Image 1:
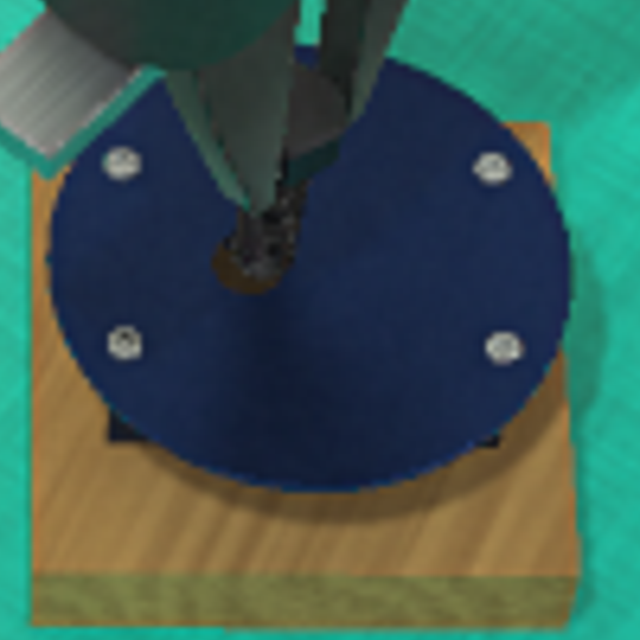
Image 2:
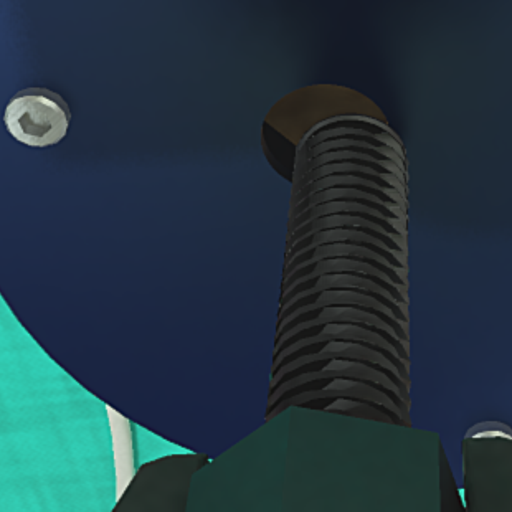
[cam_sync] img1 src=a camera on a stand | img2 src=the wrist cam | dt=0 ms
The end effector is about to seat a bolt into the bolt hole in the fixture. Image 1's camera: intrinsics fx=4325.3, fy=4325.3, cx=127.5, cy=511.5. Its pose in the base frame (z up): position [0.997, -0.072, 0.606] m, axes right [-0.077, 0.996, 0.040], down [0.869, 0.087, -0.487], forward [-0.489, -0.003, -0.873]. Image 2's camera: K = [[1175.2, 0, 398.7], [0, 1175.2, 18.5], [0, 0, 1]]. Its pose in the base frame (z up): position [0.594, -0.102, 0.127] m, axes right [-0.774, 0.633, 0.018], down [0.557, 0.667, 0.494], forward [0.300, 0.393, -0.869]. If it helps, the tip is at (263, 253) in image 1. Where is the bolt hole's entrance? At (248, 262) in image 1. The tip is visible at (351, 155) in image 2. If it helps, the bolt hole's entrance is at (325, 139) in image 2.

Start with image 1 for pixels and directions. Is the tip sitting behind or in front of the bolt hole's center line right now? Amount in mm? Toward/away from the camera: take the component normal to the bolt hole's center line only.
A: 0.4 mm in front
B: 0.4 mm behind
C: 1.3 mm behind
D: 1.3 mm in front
C
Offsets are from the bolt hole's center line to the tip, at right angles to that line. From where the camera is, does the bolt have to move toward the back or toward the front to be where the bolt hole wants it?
front
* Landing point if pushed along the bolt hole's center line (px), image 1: (263, 257)
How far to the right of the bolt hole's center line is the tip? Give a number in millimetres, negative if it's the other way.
2.1
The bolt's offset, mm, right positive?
2.1 mm
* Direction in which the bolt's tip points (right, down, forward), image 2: [0.00, -0.53, 0.85]
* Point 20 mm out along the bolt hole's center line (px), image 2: (316, 298)
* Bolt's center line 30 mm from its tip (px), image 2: (336, 441)
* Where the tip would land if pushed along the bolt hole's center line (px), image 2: (352, 147)
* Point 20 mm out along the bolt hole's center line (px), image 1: (257, 191)
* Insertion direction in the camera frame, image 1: [-0.04, 0.49, 0.87]
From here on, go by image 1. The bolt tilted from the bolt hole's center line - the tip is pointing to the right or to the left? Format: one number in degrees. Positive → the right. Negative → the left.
-1
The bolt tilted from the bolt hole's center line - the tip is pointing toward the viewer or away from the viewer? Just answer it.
Away
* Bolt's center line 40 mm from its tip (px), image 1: (286, 115)
